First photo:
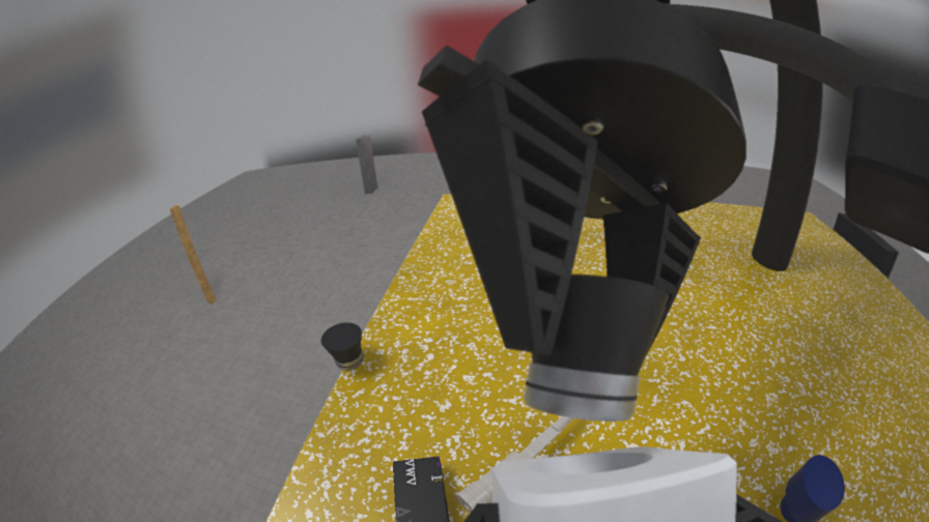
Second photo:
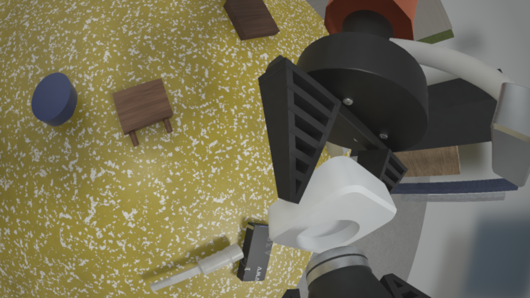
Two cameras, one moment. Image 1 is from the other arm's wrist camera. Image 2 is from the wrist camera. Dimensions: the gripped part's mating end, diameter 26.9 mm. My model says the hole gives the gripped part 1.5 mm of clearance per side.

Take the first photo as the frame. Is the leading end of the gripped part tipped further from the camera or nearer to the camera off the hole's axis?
Further
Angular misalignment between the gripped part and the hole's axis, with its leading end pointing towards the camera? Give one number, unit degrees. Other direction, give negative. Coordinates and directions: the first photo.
-7
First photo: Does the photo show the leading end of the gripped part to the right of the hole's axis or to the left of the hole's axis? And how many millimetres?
2 mm left
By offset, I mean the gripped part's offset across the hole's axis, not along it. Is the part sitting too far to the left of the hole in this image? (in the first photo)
Yes
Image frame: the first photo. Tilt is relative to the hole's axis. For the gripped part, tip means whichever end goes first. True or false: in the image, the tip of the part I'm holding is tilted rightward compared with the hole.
False
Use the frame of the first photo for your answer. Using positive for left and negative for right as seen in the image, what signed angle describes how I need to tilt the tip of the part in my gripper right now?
-13°
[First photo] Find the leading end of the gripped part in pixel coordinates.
(577,410)
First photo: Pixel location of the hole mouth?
(589,462)
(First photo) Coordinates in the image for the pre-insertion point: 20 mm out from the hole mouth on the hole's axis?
(586,380)
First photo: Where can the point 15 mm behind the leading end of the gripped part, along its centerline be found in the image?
(588,348)
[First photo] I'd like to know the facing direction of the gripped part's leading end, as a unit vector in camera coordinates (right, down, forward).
[-0.17, 0.96, -0.22]
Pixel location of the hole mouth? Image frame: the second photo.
(328,236)
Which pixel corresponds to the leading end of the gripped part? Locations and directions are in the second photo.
(335,263)
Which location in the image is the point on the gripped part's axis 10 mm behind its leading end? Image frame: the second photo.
(340,283)
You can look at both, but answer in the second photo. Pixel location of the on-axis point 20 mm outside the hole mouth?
(336,278)
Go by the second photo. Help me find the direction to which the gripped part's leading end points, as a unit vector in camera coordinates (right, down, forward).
[0.00, -0.43, 0.90]
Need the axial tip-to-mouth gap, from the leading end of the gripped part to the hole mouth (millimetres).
13
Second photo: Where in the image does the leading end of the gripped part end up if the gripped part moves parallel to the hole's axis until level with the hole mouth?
(330,237)
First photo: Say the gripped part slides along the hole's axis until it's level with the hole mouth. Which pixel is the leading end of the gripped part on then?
(579,463)
